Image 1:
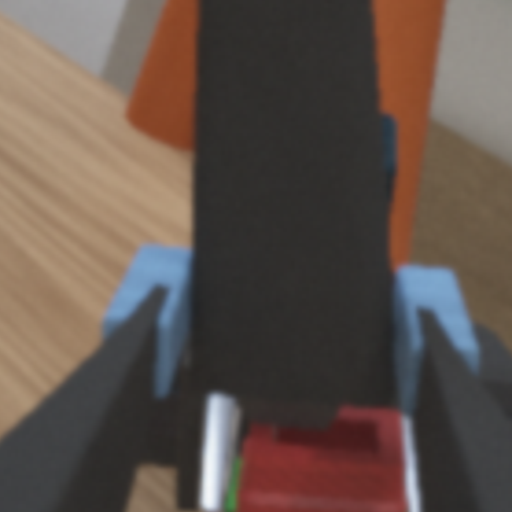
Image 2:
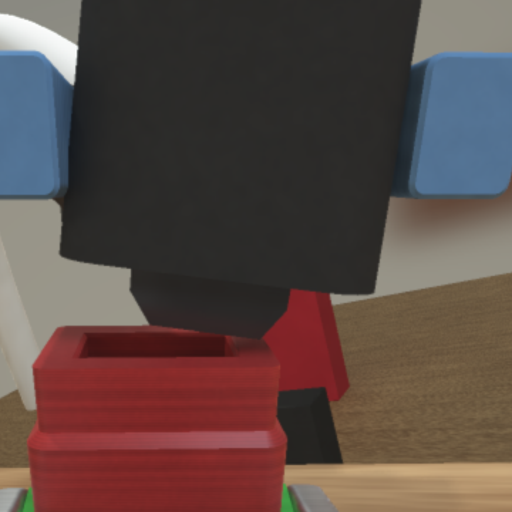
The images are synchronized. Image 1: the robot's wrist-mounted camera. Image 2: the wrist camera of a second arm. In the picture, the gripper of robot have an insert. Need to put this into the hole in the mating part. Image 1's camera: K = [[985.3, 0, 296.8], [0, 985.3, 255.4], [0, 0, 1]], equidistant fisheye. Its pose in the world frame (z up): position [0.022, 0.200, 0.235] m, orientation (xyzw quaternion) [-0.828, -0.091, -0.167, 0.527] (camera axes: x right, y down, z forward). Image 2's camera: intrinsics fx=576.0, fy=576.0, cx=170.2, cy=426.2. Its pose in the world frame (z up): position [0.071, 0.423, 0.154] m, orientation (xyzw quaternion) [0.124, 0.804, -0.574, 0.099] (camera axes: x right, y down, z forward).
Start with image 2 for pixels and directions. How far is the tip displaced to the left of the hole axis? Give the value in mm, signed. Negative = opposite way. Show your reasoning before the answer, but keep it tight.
Tip at (207, 325), hole at (156, 343)
Gap along the axis ≈ 2.4 mm
Pushed straight in, it lands at (206, 343)
Its miss has a component of 50.3 px right
Scale that way ≈ 7.75 px/mm
Offset = 50.3 / 7.75 = 6.5 mm
=> -6.5
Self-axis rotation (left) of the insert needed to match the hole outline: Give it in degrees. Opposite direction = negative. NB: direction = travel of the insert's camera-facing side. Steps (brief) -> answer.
Across its tip, its midline runs from (155, 318) to (260, 332)
Matched to the hole, that would run from (154, 320) to (259, 330)
So it's rolled about 10° left
=> -10
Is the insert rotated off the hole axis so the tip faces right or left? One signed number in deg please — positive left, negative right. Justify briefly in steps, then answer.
Tip at (207, 325)
30 mm back along its center line: (241, 49)
If it were straight, that would be at (214, 47)
The difference has a component of 27.5 px right
At about 9.38 px/mm, that's 27.5 / 9.38 = 2.9 mm
Its rear end leans asin(2.9 / 30) = 6° that way, so its tip points left
=> 6
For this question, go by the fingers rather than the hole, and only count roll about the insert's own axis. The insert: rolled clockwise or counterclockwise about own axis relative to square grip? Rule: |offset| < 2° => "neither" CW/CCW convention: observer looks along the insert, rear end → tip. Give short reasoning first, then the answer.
Across its tip, its midline runs from (155, 318) to (260, 332)
Square in the fingers, that would run from (154, 320) to (259, 330)
So it's rolled about 10° clockwise
=> Clockwise
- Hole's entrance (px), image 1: (327, 431)
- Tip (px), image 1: (293, 417)
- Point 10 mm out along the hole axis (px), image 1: (332, 384)
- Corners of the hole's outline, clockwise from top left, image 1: (277, 412), (377, 420), (380, 451), (274, 442)
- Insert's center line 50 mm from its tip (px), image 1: (287, 150)
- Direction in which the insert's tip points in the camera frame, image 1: [0.02, 0.94, 0.34]
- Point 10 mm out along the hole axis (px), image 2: (155, 264)
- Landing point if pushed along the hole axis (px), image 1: (292, 428)
